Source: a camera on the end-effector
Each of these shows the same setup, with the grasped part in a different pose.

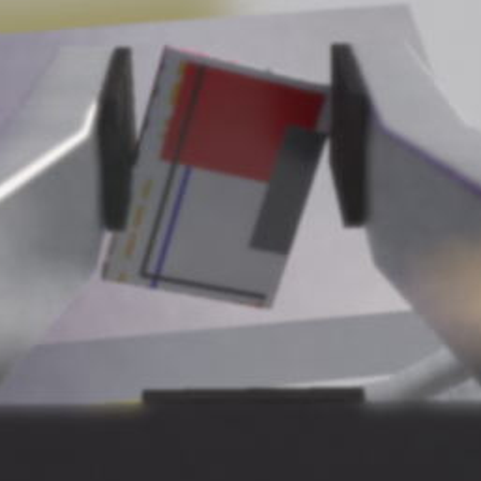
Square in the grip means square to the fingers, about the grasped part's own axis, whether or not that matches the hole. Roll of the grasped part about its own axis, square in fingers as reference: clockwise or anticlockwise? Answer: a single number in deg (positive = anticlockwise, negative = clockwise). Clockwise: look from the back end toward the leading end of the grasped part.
14.0
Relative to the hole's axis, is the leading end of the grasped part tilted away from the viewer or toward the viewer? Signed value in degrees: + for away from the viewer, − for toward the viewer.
-10.0
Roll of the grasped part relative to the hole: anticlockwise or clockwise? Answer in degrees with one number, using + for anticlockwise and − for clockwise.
12.4
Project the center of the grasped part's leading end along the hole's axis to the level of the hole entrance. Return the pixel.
(191, 382)

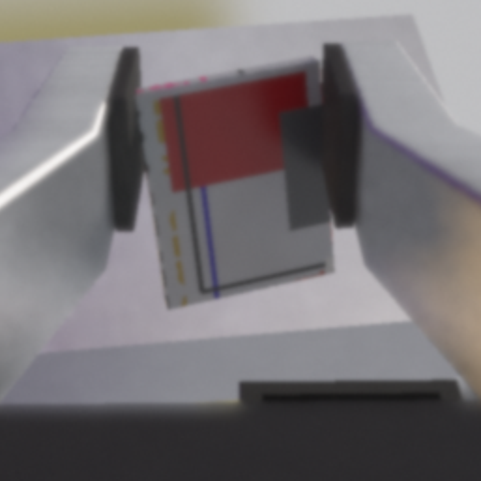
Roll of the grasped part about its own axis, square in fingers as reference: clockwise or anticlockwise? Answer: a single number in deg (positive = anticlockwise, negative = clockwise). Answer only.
14.1
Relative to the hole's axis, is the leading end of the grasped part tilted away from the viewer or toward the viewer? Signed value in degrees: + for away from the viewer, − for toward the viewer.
1.3
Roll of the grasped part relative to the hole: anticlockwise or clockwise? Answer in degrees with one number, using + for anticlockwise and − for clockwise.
14.1
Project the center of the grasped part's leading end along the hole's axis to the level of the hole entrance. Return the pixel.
(251, 366)

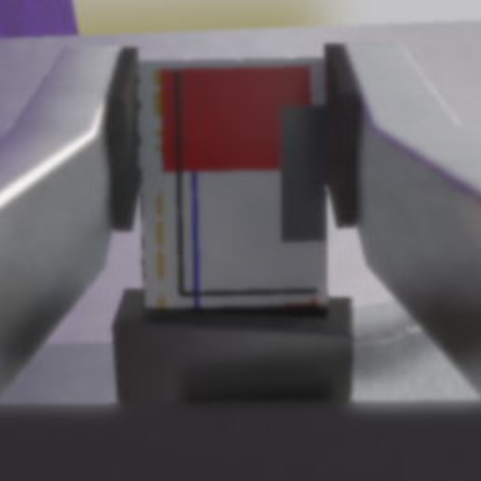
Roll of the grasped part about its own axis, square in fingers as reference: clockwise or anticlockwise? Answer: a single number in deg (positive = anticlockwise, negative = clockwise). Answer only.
3.1
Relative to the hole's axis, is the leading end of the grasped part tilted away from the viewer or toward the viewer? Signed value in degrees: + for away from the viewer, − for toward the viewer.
-18.1
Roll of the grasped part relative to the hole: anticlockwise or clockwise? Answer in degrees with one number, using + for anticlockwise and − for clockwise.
8.8
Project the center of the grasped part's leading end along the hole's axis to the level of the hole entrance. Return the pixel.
(235, 308)

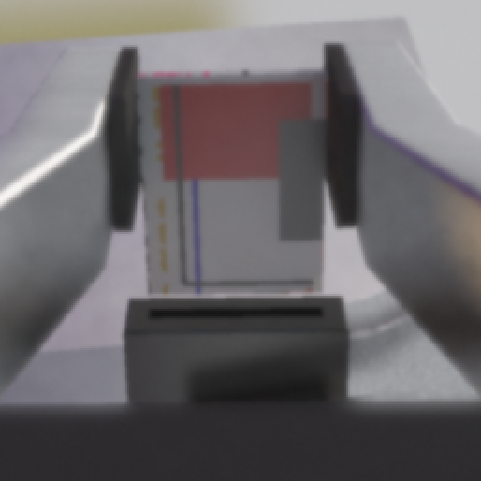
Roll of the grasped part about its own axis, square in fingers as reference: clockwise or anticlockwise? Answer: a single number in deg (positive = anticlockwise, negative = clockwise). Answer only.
0.0
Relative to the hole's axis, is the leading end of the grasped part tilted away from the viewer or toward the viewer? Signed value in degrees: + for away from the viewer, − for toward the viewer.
0.0
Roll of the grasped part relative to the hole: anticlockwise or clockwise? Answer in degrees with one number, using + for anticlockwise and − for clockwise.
0.0
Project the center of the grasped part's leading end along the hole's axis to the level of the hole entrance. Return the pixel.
(235, 312)

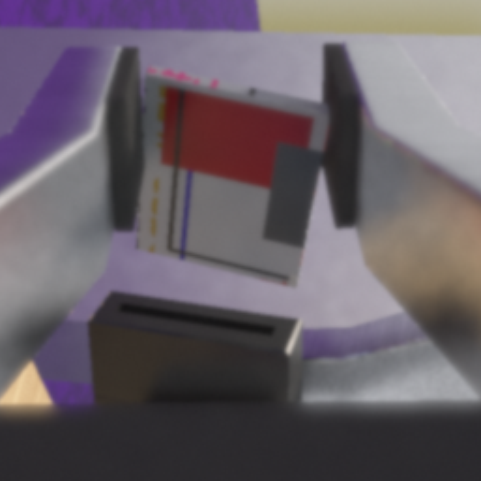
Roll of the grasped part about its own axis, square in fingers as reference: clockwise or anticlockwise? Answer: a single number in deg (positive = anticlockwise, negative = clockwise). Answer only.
-13.9
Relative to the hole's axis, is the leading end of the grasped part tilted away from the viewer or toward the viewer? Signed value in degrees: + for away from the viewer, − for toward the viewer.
16.6
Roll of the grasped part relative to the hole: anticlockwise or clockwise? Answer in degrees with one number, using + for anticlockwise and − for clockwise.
3.6
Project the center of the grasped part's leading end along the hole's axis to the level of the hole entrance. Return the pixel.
(218, 317)
